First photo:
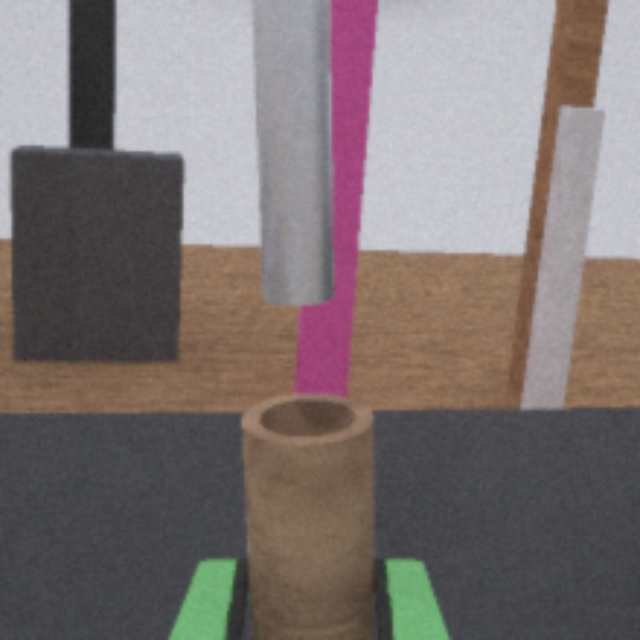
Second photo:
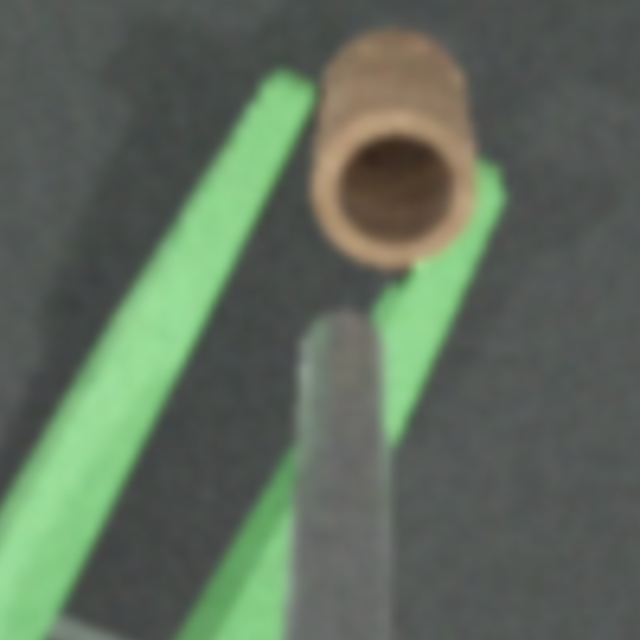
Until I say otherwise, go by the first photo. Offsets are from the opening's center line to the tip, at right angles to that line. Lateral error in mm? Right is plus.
-0.8 mm
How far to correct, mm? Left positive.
-0.8 mm
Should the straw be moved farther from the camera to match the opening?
Yes
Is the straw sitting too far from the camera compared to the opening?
No
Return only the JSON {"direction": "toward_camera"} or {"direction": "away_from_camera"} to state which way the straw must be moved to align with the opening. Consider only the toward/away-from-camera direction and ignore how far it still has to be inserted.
{"direction": "away_from_camera"}
